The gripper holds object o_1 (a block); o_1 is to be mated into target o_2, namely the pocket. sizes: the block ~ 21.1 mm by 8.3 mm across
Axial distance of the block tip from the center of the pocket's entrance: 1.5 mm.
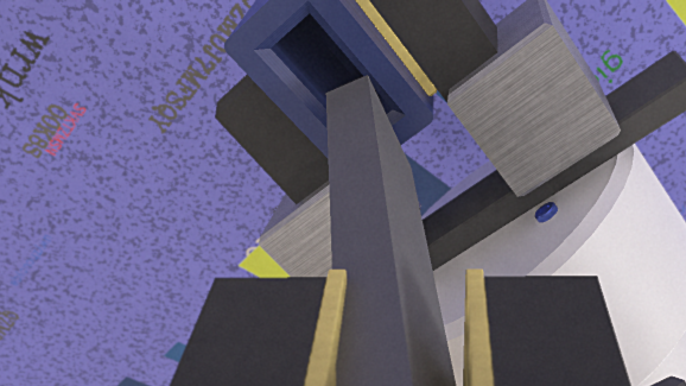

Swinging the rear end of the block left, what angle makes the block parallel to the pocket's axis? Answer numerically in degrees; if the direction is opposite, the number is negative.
8.3
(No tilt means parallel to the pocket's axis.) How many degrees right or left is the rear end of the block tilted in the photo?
8.3° right.
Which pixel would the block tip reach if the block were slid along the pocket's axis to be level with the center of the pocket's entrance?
[371, 127]
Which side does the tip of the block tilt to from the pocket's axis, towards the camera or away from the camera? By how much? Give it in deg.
towards, 0.8°
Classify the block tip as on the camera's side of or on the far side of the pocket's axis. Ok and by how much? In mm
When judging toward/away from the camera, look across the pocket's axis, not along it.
far side, 6 mm
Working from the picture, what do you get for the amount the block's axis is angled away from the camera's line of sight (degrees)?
27.7°
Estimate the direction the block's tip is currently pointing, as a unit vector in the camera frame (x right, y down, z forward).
[-0.12, -0.66, 0.74]
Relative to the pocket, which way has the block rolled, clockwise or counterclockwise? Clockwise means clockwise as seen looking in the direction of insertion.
clockwise
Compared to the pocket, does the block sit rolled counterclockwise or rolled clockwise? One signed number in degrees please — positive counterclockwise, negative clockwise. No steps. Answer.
-17.1
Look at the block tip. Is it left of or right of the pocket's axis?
right
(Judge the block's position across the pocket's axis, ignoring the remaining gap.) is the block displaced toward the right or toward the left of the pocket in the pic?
toward the right
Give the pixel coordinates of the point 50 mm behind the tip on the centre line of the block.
[393, 303]
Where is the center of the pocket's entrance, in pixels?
[331, 83]
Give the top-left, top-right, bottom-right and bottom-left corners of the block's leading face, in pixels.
[329, 93], [366, 77], [408, 165], [374, 179]
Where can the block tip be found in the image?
[370, 131]
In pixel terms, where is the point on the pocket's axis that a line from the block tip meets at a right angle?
[330, 86]
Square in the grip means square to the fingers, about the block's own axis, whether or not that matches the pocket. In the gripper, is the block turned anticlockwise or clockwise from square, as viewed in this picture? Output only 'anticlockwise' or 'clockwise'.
anticlockwise
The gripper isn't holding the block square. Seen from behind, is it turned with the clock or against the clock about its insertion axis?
It's turned against the clock.
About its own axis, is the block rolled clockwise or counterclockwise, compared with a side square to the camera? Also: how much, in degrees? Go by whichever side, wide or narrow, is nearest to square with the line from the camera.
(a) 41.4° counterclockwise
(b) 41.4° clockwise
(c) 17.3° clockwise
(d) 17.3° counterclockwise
d
